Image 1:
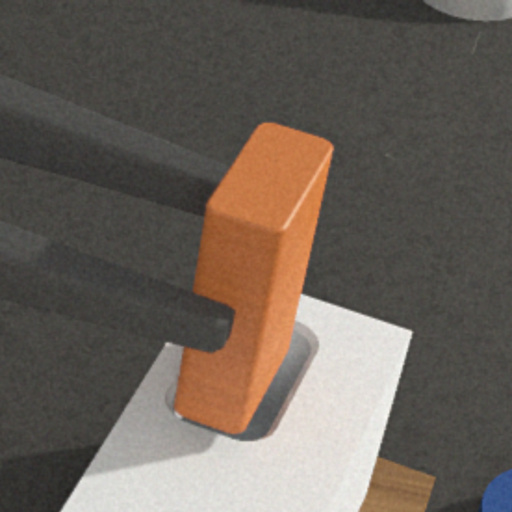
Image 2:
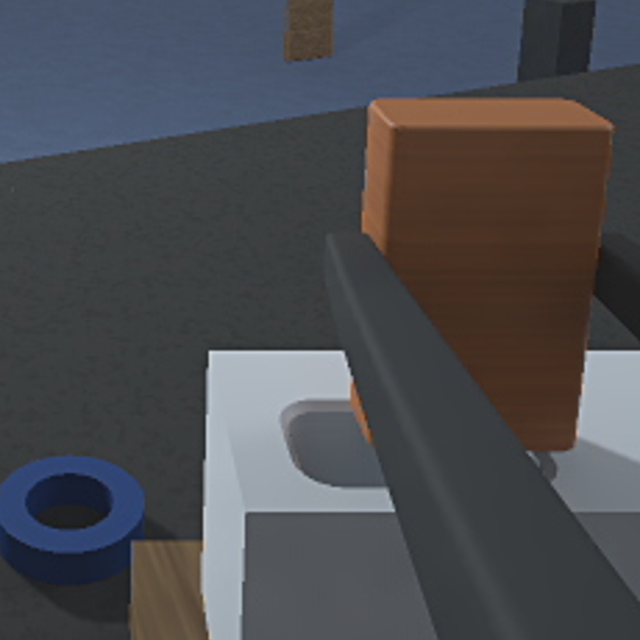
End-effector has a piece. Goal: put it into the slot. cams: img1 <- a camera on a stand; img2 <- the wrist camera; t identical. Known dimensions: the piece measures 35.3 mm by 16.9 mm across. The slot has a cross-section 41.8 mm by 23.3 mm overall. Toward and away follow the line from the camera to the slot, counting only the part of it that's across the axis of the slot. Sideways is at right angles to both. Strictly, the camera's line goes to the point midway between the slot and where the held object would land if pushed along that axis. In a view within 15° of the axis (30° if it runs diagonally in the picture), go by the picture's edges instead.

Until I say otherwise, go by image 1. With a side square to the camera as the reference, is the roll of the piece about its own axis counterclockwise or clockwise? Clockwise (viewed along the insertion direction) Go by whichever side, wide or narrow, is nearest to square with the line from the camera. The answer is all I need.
Clockwise
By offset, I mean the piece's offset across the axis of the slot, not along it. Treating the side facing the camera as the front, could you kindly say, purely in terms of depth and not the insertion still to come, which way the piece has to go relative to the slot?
Toward the back
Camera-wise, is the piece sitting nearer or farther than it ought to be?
nearer
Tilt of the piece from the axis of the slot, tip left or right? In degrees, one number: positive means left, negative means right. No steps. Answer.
0
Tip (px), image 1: (232, 377)
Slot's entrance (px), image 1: (243, 370)
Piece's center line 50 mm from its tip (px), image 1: (266, 201)
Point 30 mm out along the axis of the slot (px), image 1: (263, 269)
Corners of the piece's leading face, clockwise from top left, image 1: (225, 322), (289, 344), (238, 436), (171, 412)
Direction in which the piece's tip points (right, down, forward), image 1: [-0.06, 0.70, 0.71]
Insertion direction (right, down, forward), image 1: [-0.06, 0.70, 0.71]
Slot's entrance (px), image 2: (412, 440)
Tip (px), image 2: (458, 424)
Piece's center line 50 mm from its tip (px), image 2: (483, 153)
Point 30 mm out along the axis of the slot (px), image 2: (425, 284)
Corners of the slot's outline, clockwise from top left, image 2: (282, 403), (505, 403), (560, 481), (308, 481)
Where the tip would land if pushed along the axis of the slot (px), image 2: (456, 442)
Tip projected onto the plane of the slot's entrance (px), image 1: (229, 389)
